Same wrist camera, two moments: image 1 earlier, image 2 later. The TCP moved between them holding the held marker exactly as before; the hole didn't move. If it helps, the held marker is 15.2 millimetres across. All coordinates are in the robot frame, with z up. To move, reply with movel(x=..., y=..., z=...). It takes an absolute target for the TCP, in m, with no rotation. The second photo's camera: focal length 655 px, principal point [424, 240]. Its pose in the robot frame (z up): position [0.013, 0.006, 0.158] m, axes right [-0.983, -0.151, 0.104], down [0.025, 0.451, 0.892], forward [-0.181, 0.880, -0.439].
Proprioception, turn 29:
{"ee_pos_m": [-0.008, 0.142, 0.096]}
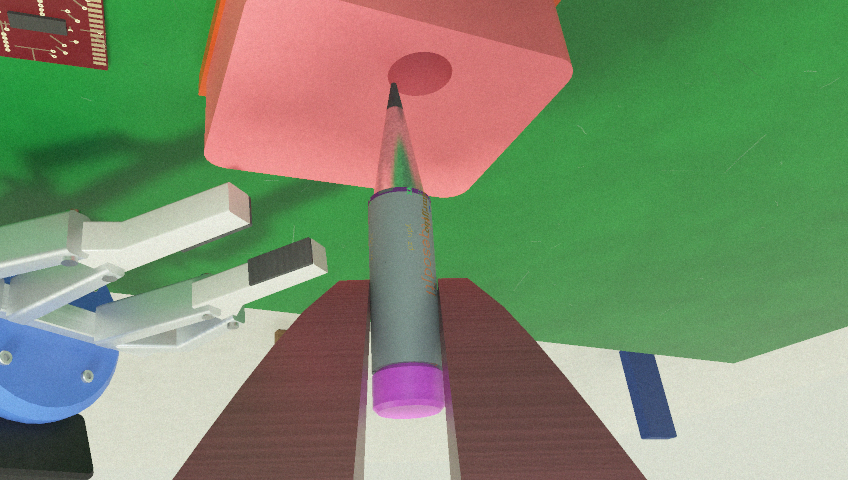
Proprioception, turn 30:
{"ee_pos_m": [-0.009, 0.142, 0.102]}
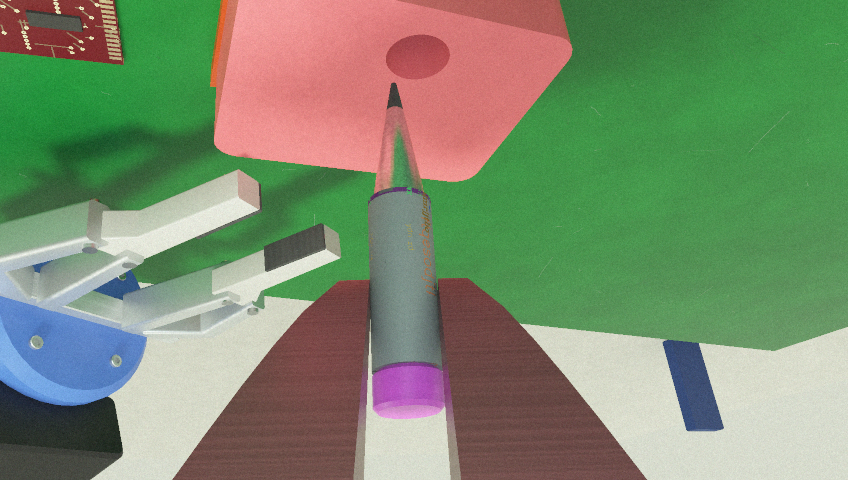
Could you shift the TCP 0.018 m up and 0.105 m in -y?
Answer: movel(x=-0.009, y=0.037, z=0.120)
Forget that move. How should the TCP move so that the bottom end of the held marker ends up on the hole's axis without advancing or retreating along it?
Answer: movel(x=-0.016, y=0.140, z=0.102)
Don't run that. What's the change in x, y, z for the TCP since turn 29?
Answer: [-0.001, 0.000, 0.006]
